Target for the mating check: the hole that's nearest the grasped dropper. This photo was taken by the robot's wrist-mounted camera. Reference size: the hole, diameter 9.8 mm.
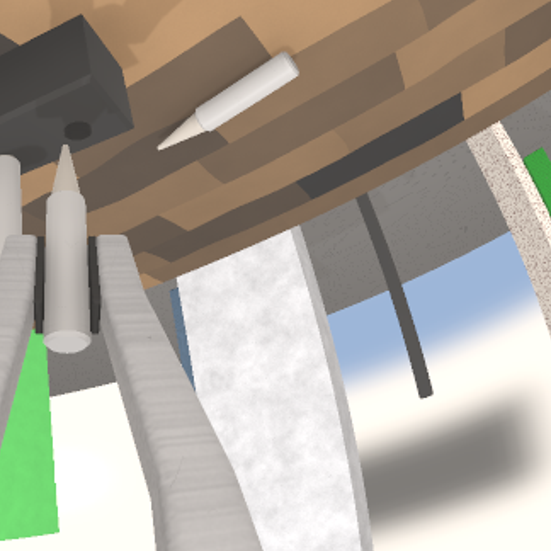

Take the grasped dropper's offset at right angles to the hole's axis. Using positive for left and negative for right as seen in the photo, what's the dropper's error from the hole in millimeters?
+4.5 mm

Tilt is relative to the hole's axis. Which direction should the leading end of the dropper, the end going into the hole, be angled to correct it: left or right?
left

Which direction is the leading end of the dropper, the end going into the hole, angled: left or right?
right

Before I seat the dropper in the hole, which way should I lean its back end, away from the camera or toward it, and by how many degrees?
Away from the camera, by 11 degrees.
